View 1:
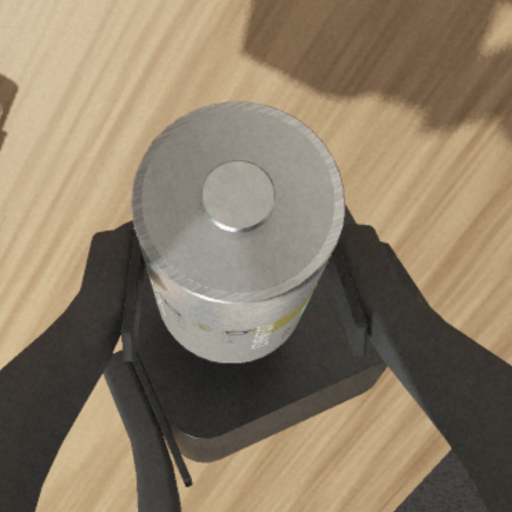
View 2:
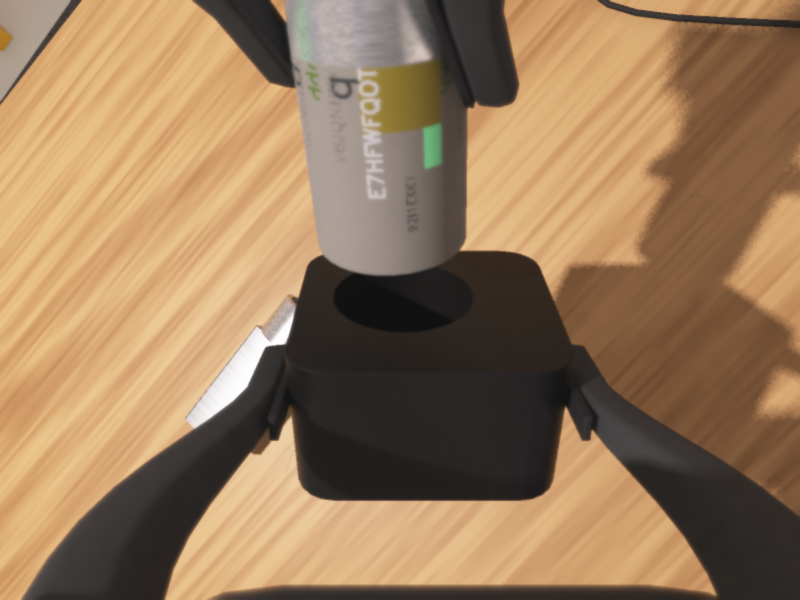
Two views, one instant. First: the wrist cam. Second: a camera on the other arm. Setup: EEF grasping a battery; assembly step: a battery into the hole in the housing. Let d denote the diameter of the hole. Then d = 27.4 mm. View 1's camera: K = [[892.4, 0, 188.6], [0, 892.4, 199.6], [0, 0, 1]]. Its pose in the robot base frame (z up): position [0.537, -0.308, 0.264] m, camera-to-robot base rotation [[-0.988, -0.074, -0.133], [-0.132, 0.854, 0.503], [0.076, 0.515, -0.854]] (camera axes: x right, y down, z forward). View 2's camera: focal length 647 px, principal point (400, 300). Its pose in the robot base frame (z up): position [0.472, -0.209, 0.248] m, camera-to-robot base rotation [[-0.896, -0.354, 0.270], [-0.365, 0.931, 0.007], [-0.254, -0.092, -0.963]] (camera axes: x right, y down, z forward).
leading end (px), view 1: (230, 288)
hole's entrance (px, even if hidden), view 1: (225, 283)
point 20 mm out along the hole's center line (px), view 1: (227, 245)
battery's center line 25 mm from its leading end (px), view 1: (233, 251)
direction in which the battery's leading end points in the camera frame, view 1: [0.03, 0.31, 0.95]
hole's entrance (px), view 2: (403, 294)
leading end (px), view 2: (392, 236)
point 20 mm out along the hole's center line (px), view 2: (403, 197)
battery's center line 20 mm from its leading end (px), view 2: (385, 126)
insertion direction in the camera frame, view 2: [0.00, 0.87, 0.50]
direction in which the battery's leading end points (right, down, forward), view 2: [0.05, 0.81, 0.58]
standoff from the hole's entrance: 15.0 mm
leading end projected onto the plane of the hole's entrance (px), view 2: (392, 309)
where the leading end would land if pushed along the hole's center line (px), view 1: (229, 314)
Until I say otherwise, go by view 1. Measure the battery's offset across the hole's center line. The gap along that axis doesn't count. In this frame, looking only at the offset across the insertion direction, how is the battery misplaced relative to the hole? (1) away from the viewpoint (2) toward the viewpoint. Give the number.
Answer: 2
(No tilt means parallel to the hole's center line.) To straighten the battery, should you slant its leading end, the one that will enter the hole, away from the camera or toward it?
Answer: toward
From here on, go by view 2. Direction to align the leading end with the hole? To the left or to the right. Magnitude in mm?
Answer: 2.0 mm right
